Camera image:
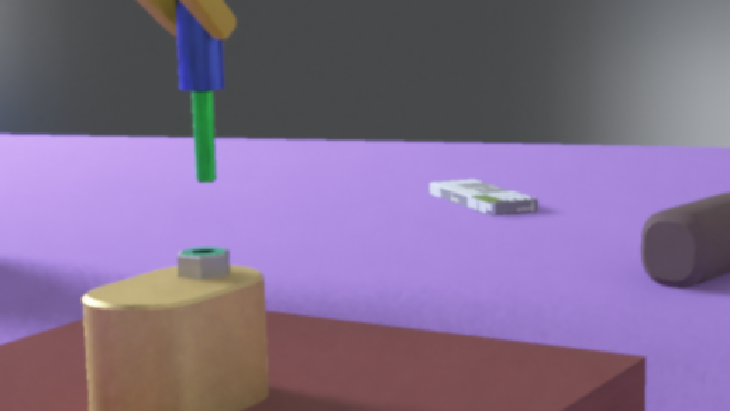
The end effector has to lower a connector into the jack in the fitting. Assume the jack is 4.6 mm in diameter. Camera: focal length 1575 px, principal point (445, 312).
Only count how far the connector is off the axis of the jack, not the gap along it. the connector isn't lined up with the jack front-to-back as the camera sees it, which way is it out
back, away from the camera

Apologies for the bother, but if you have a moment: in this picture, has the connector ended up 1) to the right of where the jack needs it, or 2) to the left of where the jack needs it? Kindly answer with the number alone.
1

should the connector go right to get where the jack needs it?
no

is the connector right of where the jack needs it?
yes
